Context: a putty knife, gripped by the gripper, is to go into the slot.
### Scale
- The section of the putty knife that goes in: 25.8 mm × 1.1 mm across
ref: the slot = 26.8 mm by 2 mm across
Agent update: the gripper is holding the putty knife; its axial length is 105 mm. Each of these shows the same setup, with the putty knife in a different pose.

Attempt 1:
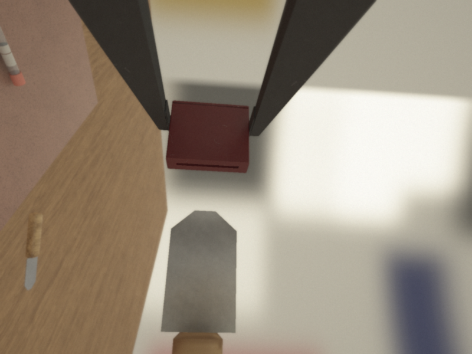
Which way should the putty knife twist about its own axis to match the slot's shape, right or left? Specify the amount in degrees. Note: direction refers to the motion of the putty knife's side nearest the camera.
0.0 degrees
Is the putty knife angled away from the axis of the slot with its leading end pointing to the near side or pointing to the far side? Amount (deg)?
0.0 degrees
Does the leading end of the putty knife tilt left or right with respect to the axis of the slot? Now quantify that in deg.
0.0 degrees
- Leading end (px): (205, 210)
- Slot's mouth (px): (207, 165)
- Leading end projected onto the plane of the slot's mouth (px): (207, 165)

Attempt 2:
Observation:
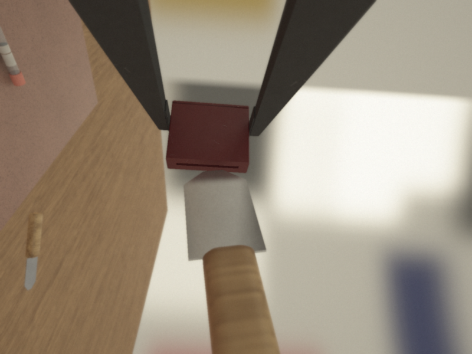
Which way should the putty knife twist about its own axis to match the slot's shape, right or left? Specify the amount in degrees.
2.5 degrees right
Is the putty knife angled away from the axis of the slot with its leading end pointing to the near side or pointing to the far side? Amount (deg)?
25.7 degrees to the far side
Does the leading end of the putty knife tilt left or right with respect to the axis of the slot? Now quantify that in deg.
7.7 degrees left
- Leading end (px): (213, 171)
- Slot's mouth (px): (207, 165)
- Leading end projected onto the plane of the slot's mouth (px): (213, 166)
